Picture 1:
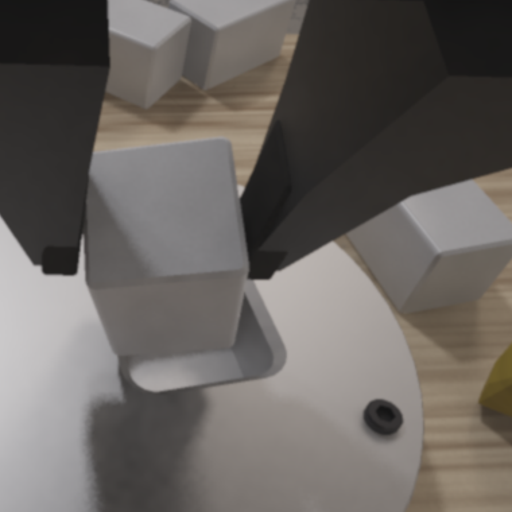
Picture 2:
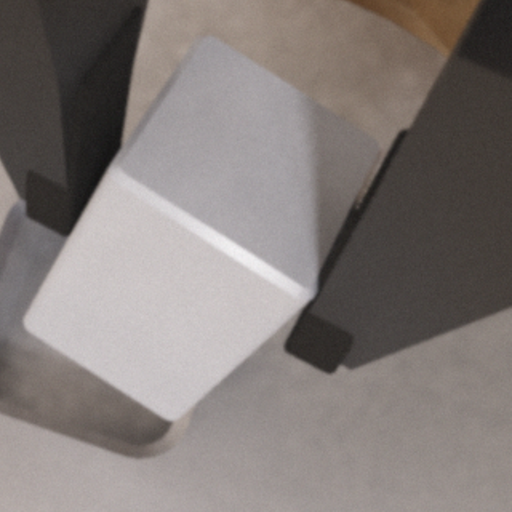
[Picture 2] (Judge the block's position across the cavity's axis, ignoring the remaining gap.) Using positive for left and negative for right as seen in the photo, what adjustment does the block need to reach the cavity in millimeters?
+5.5 mm

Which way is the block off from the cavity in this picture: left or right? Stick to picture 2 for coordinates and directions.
right

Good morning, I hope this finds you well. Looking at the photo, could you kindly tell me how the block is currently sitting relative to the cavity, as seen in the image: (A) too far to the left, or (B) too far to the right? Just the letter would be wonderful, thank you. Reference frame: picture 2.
B

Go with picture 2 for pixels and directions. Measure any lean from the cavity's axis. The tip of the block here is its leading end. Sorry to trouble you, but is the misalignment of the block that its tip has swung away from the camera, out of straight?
No

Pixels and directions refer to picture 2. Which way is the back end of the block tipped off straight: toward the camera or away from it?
The back end is tipped away from the camera.

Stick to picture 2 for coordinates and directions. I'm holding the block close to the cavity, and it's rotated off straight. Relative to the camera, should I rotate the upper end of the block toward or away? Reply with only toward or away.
toward

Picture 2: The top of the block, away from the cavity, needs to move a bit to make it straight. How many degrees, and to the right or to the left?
18° to the left

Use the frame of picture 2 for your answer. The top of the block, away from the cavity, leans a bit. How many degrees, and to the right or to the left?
18° to the right

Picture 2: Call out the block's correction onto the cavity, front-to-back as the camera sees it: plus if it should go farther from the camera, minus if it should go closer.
+1.4 mm

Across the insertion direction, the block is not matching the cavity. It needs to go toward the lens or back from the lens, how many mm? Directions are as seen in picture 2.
Back from the lens, 1.4 mm.

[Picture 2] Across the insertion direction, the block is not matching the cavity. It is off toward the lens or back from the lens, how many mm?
Toward the lens, 1.4 mm.

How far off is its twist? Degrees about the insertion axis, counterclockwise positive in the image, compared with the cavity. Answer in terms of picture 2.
-11
